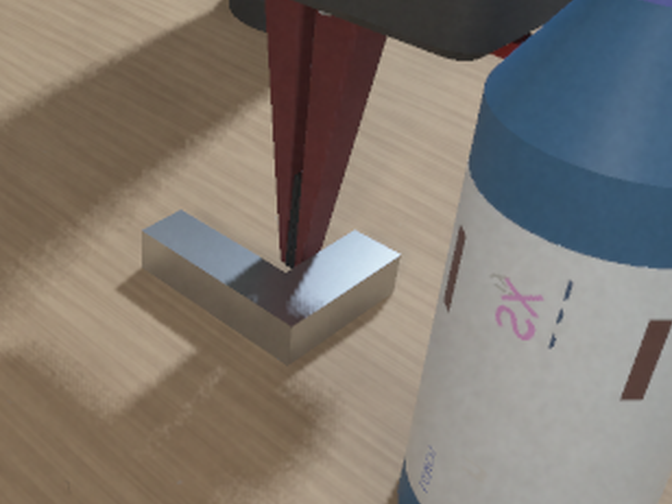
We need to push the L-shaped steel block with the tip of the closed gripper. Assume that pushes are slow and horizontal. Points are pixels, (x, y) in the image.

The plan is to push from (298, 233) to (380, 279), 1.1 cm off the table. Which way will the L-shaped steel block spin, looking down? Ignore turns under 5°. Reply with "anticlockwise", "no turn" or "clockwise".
clockwise
